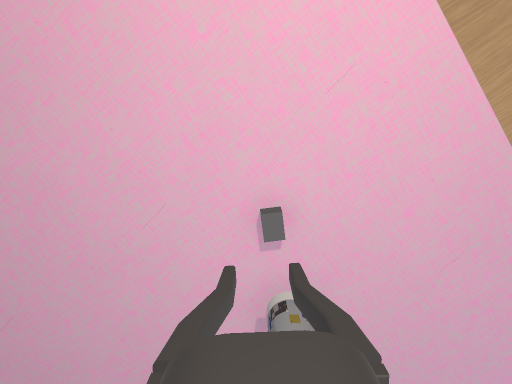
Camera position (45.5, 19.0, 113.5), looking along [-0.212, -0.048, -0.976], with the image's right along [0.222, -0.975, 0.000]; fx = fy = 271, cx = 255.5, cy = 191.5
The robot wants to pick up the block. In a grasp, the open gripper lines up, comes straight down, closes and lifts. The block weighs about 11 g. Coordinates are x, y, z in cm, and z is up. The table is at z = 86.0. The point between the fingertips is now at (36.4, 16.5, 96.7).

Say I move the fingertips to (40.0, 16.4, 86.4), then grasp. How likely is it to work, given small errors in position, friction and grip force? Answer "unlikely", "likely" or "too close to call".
unlikely

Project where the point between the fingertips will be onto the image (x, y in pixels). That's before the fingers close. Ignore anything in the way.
(268, 191)

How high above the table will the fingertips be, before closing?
0.4 cm

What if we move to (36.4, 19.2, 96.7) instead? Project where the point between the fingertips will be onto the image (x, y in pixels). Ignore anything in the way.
(223, 265)

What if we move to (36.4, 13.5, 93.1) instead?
(297, 258)
